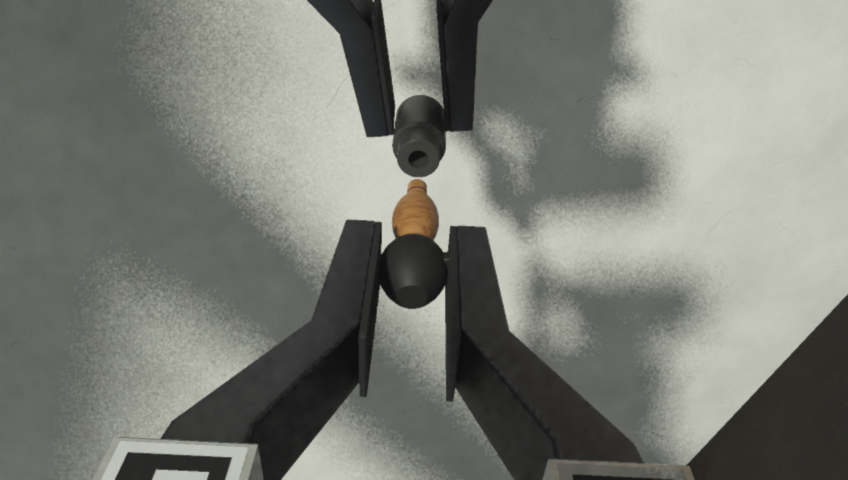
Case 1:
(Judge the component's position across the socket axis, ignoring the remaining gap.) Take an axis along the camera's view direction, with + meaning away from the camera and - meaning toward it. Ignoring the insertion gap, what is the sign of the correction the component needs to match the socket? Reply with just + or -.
-
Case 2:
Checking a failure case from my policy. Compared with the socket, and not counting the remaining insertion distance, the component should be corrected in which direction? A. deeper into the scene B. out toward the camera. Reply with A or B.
B
